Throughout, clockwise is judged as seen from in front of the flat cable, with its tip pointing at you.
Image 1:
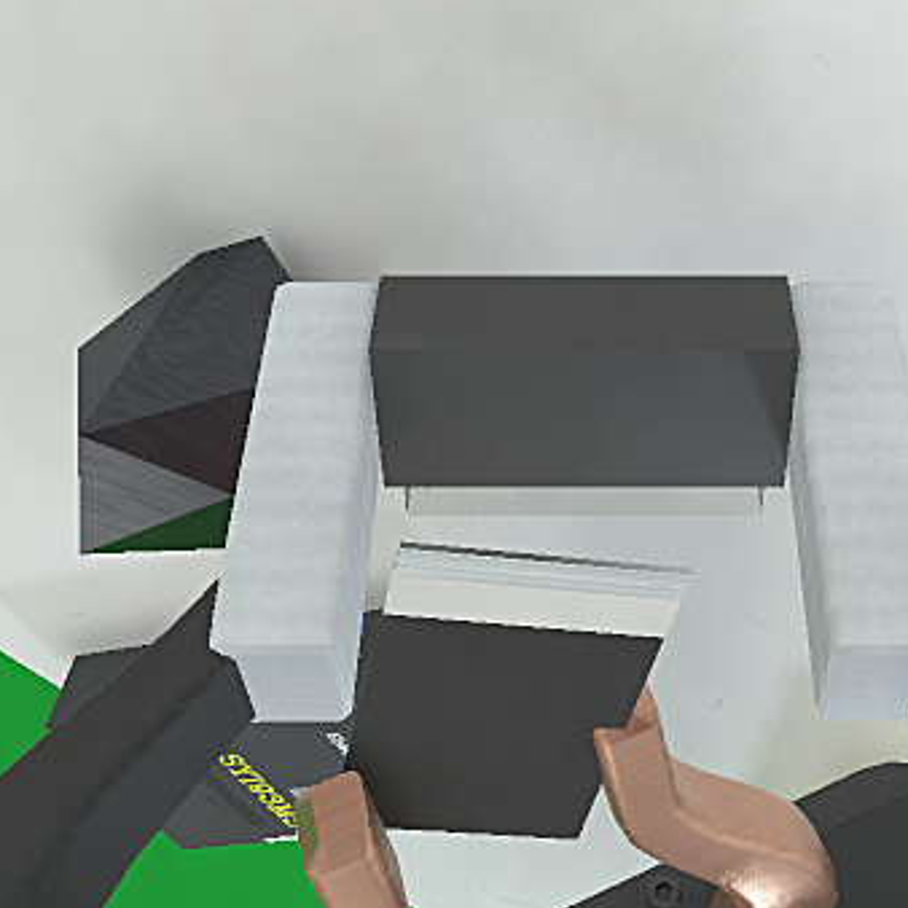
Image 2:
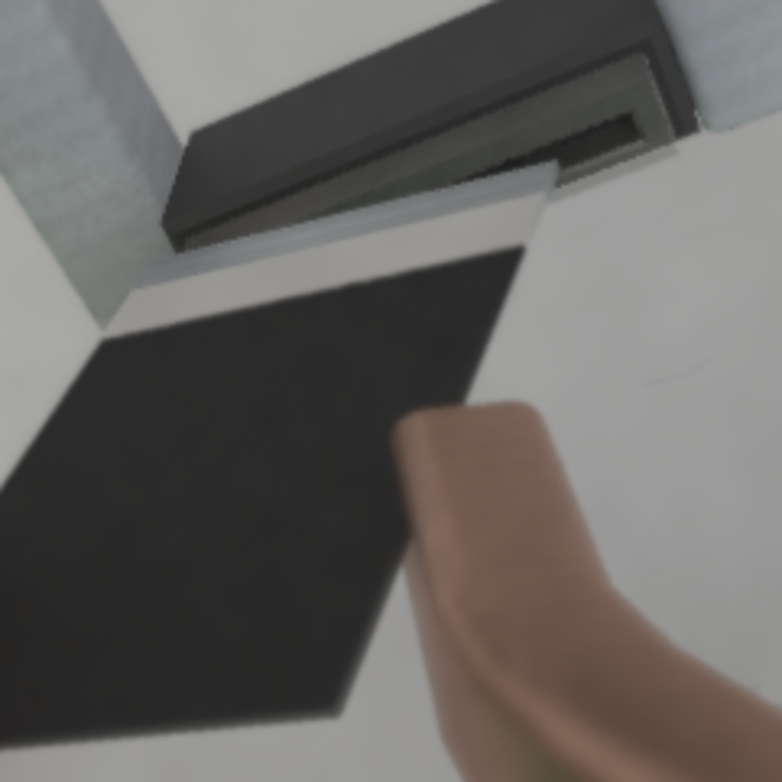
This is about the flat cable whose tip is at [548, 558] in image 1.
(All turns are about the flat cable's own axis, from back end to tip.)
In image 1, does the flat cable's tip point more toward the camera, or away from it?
toward

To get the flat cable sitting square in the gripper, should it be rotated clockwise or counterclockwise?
counterclockwise

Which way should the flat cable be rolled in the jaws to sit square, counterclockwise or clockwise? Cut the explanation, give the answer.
counterclockwise
